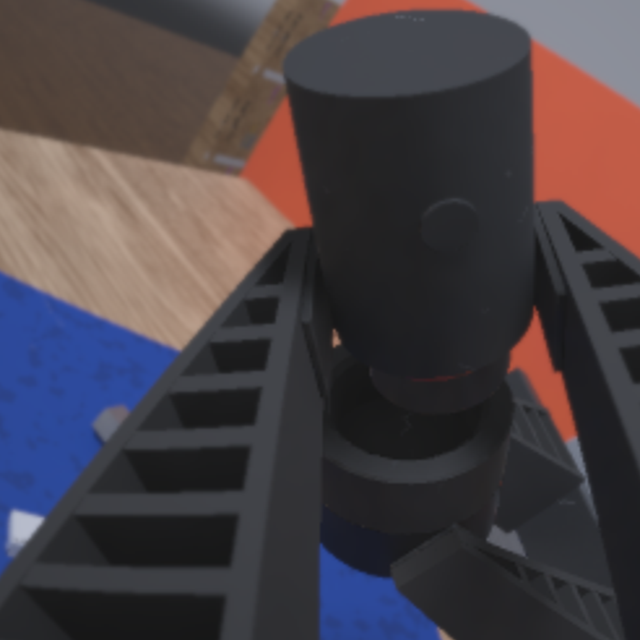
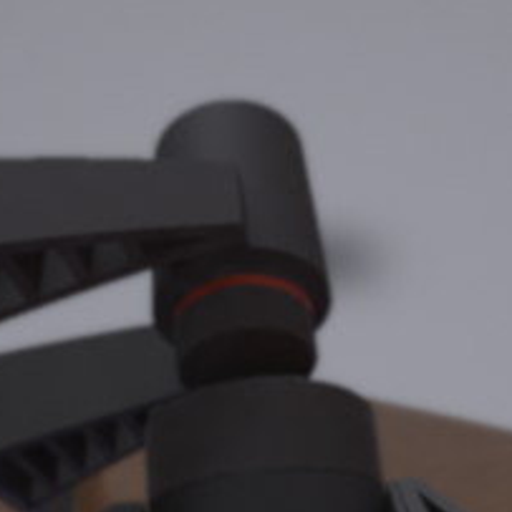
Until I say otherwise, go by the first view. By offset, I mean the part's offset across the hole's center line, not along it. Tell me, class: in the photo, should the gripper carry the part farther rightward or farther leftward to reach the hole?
It should carry it farther leftward.
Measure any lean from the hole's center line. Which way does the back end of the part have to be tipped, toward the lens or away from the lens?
Away from the lens
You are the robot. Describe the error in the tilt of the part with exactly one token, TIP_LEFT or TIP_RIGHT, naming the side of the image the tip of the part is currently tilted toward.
TIP_RIGHT
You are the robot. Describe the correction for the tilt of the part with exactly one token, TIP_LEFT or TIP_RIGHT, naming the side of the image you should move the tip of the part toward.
TIP_LEFT
